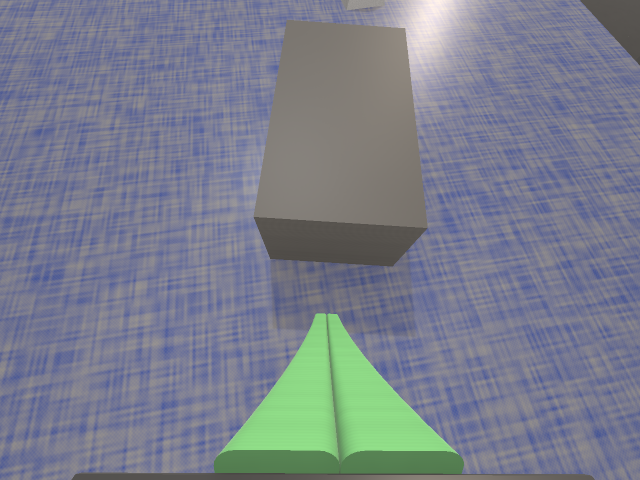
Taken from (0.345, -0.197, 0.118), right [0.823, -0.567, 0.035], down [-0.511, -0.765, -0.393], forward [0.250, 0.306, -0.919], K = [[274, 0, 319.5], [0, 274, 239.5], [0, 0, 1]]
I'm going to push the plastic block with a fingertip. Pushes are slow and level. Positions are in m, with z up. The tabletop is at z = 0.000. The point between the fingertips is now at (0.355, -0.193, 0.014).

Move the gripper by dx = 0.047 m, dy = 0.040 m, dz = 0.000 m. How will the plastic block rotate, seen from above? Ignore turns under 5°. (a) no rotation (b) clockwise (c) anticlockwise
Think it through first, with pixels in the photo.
The push goes from (325, 330) to (360, 190).
In the photo, it goes mostly up.
The center of mass is at (338, 141). Projected to the push's height, it's at (337, 150).
The push's line passes right of the center of mass.
Pushing up, right of the center of mass, turns it counterclockwise.
Answer: c
